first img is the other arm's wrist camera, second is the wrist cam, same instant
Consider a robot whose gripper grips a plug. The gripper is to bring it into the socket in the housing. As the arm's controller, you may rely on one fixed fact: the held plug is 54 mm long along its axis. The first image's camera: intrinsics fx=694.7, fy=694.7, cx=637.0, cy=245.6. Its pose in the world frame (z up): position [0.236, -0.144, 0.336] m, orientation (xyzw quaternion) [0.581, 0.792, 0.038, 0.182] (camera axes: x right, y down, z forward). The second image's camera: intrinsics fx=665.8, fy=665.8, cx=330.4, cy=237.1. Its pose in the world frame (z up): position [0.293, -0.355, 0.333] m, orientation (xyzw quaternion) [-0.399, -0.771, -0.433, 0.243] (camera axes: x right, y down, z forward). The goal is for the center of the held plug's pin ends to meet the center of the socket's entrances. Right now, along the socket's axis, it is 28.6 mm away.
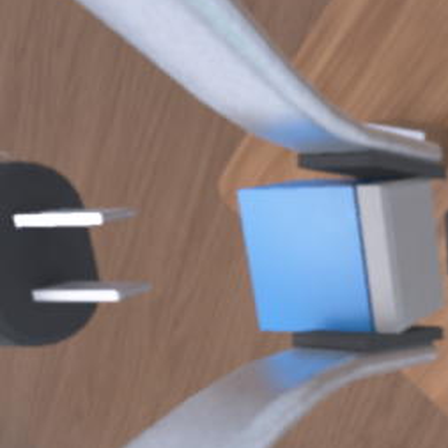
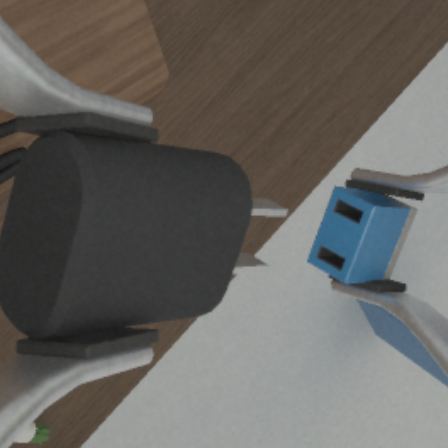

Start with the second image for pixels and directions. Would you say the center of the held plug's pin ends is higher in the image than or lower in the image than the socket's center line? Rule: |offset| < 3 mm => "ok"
ok
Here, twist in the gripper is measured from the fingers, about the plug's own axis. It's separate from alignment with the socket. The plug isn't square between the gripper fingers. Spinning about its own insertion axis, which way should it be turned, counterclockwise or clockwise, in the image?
counterclockwise
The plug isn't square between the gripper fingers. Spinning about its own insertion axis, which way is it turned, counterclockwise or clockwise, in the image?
clockwise
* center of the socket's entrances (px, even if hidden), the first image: (278, 252)
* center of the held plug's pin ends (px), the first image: (128, 253)
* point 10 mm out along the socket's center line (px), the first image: (224, 252)
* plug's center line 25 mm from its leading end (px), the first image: (11, 255)
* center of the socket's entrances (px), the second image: (339, 234)
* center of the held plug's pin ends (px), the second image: (267, 235)
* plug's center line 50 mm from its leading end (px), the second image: (57, 235)
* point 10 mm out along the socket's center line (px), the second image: (316, 234)
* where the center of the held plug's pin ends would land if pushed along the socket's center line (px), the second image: (339, 235)
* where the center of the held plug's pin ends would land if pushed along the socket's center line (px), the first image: (278, 252)
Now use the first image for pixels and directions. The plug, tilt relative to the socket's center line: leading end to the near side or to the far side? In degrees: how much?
0 degrees
